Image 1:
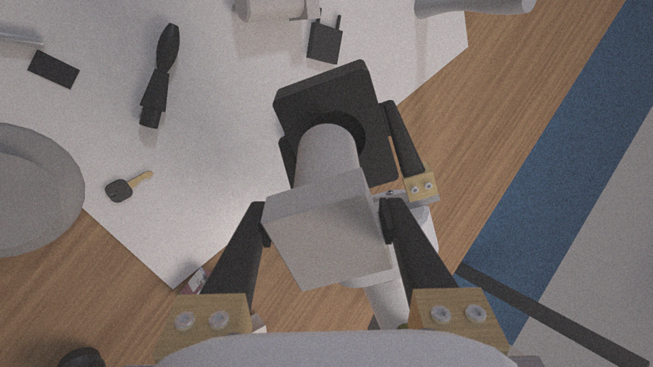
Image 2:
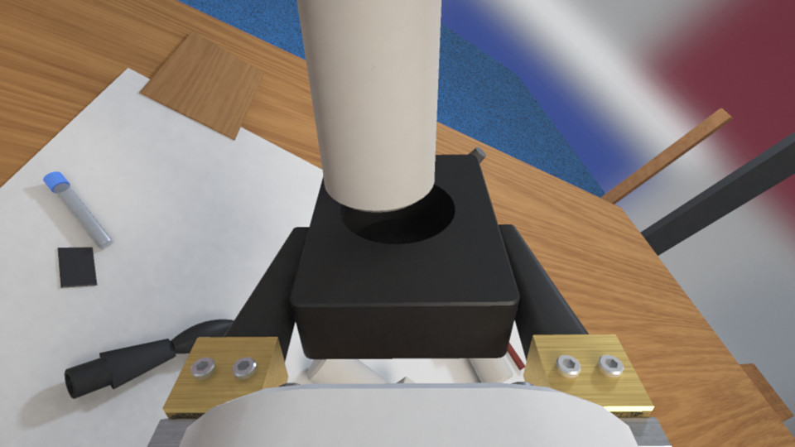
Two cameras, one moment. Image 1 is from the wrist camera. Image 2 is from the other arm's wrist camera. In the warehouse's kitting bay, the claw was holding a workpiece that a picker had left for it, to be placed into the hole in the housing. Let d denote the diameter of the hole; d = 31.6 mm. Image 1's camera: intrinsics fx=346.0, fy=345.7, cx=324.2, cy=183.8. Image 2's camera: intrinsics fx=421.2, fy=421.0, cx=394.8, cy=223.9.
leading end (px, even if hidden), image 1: (327, 148)
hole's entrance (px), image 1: (335, 140)
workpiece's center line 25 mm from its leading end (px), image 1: (327, 174)
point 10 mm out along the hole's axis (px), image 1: (336, 148)
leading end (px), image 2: (379, 184)
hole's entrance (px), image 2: (397, 207)
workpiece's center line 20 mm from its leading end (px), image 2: (376, 113)
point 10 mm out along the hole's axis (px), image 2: (396, 175)
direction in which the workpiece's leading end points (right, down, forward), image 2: [0.02, 0.79, 0.62]
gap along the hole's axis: 7 mm
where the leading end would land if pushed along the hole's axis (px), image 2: (381, 206)
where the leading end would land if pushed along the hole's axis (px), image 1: (326, 142)
